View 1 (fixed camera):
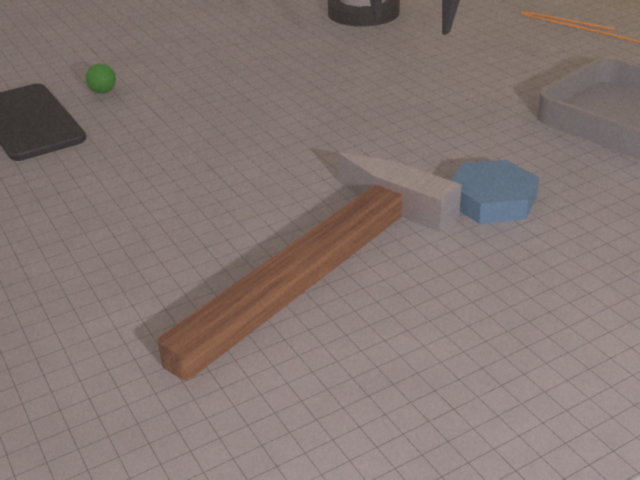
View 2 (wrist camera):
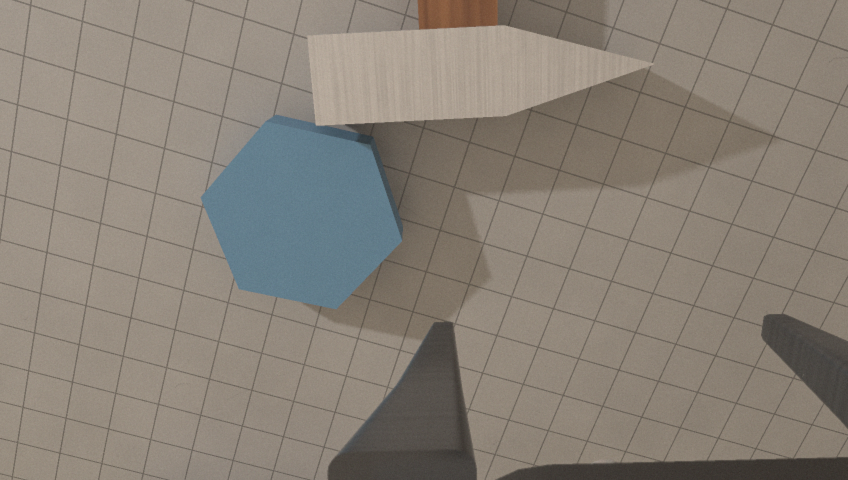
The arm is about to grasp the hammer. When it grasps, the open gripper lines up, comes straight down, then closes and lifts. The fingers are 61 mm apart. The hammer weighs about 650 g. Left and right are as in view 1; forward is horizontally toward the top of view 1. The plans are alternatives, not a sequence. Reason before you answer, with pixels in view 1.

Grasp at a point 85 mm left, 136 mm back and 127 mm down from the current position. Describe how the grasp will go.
Open fingertips: (276, 250) and (339, 280)
Their height above the table: 7 mm
Way in: clear.
The fingers overlap it by 15 mm from their tips.
Width at the pads: 25 mm
Once gripped, the pads press on it head-on.
Weight: about 650 g
Center of mass: (390, 199), 100 mm horizontally from the middle of where it's gripped
That's more twist than the pads can resist.
Answer: It swings in the fingers, since they grip too far from its center of mass.

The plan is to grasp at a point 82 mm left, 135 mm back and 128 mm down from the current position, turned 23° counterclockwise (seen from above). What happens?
Open fingertips: (272, 259) and (351, 272)
Their height above the table: 5 mm
Way in: clear.
The fingers overlap it by 16 mm from their tips.
Width at the pads: 29 mm
Once gripped, the pads press on it about 20° from head-on.
Weight: about 650 g
Center of mass: (390, 199), 98 mm horizontally from the middle of where it's gripped
That's more twist than the pads can resist.
Answer: It swings in the fingers, since they grip too far from its center of mass.
